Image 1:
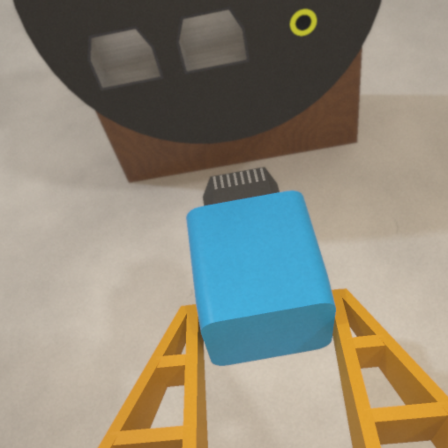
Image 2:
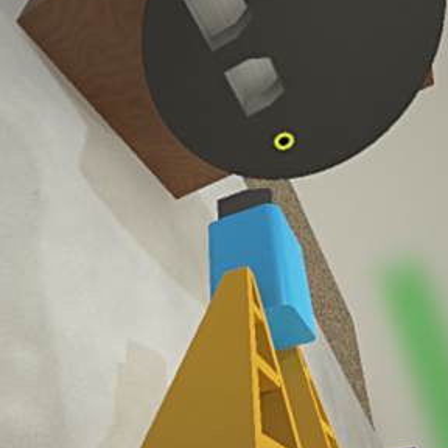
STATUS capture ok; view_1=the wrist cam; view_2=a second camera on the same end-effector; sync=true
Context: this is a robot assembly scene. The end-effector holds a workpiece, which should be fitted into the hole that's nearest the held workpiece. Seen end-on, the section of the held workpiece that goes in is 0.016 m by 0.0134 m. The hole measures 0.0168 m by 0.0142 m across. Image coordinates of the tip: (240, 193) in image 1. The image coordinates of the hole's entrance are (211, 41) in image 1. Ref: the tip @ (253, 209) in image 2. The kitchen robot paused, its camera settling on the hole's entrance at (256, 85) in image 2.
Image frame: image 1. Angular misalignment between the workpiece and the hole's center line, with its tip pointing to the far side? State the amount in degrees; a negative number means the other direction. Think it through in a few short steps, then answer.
Tip at (240, 193)
30 mm back along its center line: (265, 314)
If it were straight, that would be at (254, 314)
The difference has a component of 1.7 px to the far side
At about 2.87 px/mm, that's 1.7 / 2.87 = 0.6 mm
Its tail end leans asin(0.6 / 30) = 1° that way, so its tip points to the near side
So: -1

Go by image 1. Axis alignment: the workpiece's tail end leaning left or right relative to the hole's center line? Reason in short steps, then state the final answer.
Tip at (240, 193)
30 mm back along its center line: (265, 314)
If it were straight, that would be at (254, 314)
The difference has a component of 11.3 px right
At about 5.64 px/mm, that's 11.3 / 5.64 = 2.0 mm
Its tail end leans asin(2.0 / 30) = 4° that way, so its tip points left
So: Right

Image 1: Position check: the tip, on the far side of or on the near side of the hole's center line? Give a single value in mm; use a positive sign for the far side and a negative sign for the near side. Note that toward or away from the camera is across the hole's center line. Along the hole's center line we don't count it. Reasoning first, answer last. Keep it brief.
Image 1: tip at (240, 193), hole at (211, 41)
Image 2: tip at (253, 209), hole at (256, 85)
Let g be the gap along the axis, d the offset away from image 1's camera, and s the offset to the right in image 1
s ≈ 3.1 mm
In image 1 it looks 29.9 mm out along the axis: 0.48 g + 0.88 d - 0.02 s = 29.9
In image 2 it looks -5.6 mm across the axis (right is positive): -0.98 d + 0.2 s = -5.6
Solving: g = 50.8 mm, d = 6.3 mm
So: 6.3

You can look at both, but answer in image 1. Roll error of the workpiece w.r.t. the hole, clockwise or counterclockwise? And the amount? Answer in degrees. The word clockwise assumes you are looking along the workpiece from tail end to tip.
3° clockwise

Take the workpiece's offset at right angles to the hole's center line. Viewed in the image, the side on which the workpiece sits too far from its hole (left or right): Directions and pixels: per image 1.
Right

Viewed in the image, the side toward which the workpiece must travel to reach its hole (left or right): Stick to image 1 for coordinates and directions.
Left
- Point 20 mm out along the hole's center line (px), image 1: (215, 85)
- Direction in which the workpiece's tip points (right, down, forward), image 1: [-0.14, -0.81, 0.57]
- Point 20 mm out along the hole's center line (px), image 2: (261, 121)
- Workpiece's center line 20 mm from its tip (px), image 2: (260, 274)
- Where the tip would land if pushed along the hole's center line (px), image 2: (241, 100)
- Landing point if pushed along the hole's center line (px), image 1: (225, 62)

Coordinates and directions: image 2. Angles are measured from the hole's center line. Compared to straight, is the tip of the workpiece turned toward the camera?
Yes

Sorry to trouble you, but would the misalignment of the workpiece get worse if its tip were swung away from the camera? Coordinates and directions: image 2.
No
